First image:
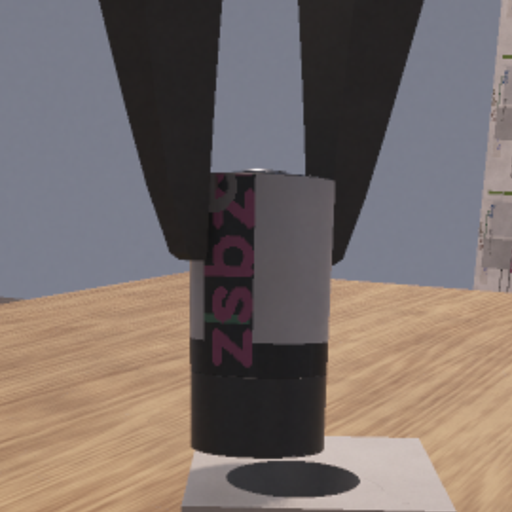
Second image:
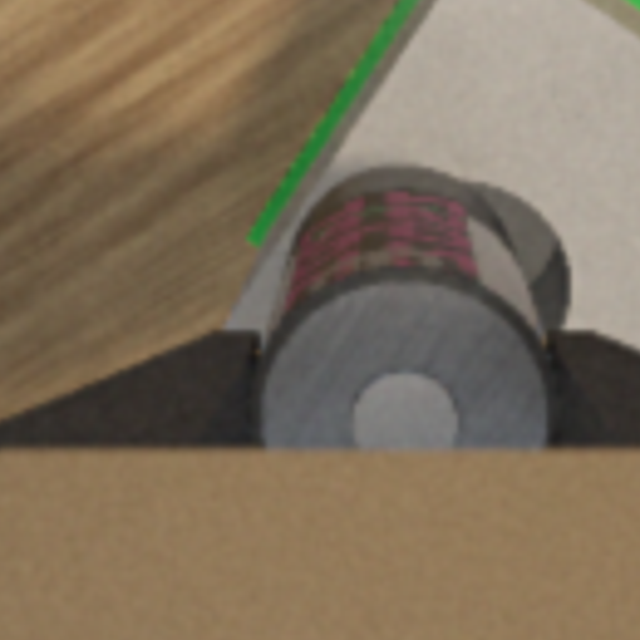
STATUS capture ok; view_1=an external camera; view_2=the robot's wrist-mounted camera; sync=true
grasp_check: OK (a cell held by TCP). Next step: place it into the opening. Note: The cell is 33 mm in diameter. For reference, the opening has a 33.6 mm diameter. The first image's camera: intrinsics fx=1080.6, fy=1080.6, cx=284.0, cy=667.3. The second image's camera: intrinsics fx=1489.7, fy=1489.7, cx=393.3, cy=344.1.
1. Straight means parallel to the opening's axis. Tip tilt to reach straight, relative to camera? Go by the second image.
5° toward the camera.
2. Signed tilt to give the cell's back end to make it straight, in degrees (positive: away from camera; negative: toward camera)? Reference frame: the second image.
+5°
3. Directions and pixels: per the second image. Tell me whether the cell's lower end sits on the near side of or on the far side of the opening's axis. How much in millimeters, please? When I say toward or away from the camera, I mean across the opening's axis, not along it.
near side, 3.5 mm
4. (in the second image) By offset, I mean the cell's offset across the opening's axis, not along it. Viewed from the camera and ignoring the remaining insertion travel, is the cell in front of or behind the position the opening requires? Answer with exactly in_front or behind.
in_front
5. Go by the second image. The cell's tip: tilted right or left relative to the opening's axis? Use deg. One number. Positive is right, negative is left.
-3
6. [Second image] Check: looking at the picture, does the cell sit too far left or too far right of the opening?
Too far left
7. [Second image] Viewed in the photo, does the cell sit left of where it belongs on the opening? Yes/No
Yes
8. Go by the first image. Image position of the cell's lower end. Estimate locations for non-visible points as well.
[257, 448]
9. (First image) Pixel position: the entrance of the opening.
[293, 478]
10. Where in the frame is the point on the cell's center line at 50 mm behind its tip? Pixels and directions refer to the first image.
[261, 230]
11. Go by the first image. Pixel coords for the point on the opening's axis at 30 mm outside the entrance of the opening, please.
[297, 355]
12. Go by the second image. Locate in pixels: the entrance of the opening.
[458, 289]
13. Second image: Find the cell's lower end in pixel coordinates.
[401, 277]
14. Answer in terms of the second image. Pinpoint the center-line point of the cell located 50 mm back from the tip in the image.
[403, 386]
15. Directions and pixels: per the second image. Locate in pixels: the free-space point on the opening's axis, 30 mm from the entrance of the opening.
[455, 365]
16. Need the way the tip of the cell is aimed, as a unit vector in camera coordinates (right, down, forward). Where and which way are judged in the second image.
[0.00, -0.29, 0.96]
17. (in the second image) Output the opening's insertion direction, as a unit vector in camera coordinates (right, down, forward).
[0.06, -0.36, 0.93]
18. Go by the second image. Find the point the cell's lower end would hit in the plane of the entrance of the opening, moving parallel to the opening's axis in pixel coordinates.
[404, 261]
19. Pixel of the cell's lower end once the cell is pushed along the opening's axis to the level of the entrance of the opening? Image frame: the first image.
[256, 478]
